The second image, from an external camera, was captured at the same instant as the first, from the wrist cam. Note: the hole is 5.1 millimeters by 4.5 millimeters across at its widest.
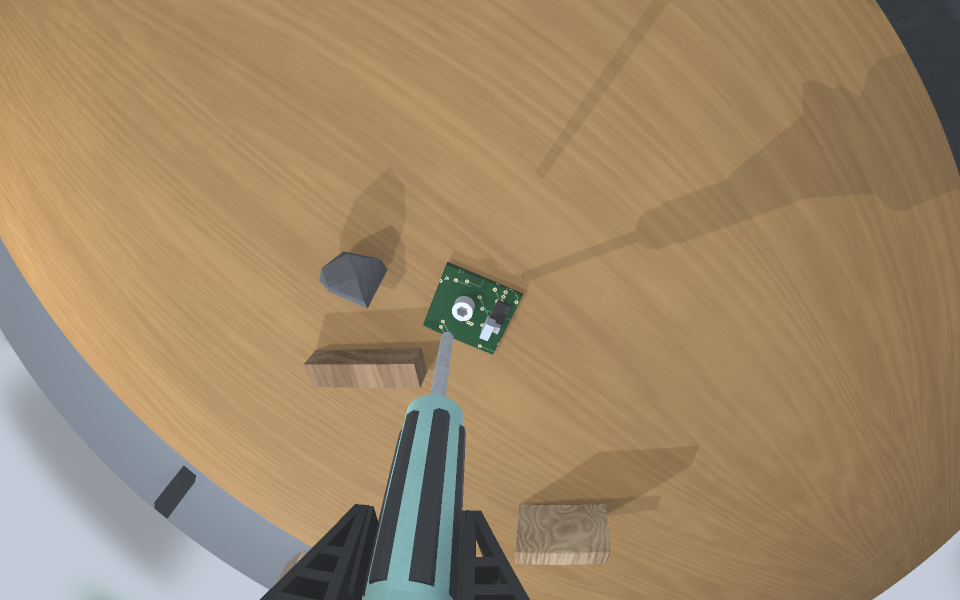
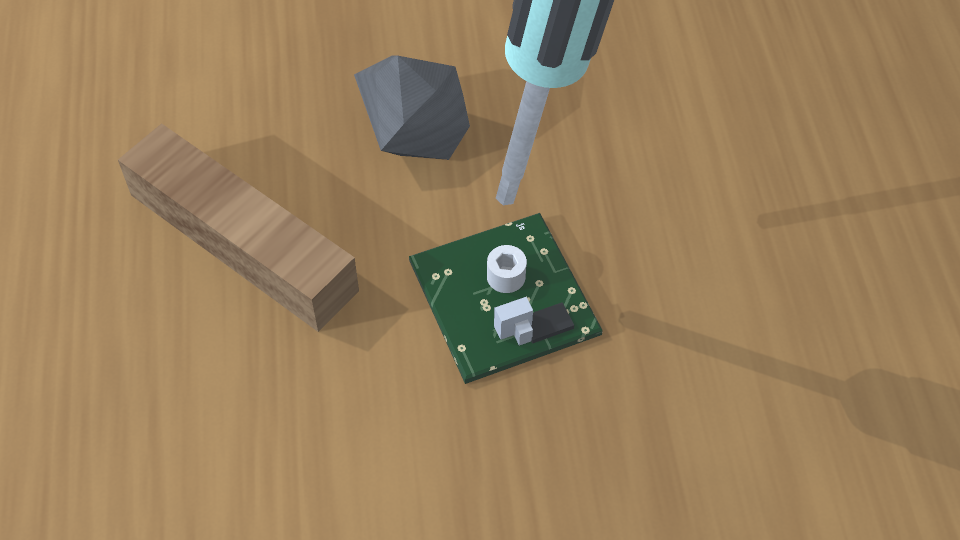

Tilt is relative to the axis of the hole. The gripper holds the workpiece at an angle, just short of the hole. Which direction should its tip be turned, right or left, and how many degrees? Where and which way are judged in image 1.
Right, 5.9 degrees
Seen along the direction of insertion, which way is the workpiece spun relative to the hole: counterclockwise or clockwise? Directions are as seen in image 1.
It's spun counterclockwise.
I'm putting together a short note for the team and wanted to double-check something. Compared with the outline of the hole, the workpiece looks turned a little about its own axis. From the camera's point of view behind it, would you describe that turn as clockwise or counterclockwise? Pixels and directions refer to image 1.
Counterclockwise
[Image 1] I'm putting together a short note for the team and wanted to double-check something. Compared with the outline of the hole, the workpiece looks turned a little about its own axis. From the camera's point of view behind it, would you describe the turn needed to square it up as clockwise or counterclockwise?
Clockwise
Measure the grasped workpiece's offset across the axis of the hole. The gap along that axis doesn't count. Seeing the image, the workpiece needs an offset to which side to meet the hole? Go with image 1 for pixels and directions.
The right
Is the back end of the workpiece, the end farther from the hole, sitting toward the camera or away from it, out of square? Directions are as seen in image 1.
Toward the camera
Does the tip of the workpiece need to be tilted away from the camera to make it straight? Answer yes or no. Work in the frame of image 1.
no
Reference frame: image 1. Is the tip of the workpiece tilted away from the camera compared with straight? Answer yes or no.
yes
